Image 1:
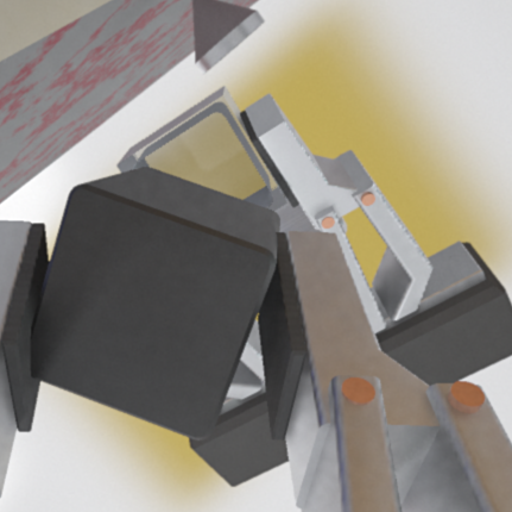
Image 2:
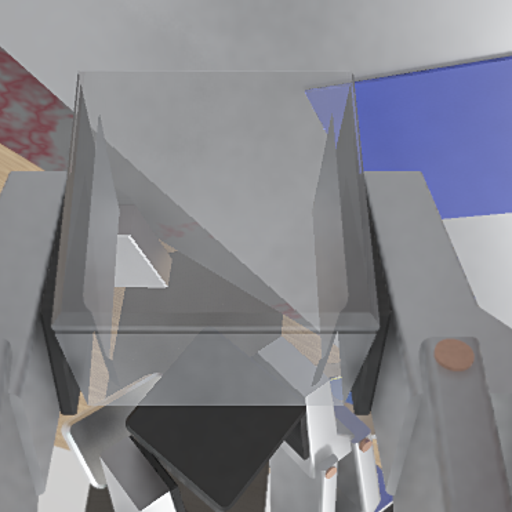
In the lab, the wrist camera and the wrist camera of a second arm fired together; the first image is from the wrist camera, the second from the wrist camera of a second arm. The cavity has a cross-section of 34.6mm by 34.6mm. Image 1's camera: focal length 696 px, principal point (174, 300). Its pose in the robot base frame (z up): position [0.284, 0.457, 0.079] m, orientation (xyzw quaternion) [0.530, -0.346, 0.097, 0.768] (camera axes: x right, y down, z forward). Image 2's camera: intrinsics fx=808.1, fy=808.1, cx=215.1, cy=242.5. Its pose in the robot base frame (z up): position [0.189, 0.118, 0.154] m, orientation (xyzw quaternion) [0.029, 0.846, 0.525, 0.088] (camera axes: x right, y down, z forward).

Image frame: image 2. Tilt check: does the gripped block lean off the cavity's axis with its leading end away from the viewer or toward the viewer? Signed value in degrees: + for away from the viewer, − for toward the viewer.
-9
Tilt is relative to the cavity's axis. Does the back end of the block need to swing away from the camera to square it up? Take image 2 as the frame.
No
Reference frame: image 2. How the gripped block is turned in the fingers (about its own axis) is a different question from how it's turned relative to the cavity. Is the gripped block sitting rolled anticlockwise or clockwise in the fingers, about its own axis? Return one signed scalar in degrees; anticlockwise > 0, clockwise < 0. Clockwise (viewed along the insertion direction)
-16
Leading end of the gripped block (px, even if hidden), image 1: (187, 259)
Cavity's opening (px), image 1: (202, 185)
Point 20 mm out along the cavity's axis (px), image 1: (199, 200)
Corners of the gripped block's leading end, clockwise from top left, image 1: (142, 167), (279, 216), (230, 347), (101, 299)
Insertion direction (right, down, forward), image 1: [0.08, -0.38, 0.92]
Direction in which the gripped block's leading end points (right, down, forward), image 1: [0.16, -0.24, 0.96]
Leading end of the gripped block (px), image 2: (216, 415)
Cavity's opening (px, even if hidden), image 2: (215, 289)
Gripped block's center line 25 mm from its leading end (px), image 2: (215, 426)
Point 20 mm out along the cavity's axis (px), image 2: (215, 334)
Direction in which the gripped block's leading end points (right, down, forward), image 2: [0.01, -0.33, -0.94]
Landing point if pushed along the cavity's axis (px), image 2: (216, 290)
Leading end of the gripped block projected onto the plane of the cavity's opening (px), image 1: (202, 185)
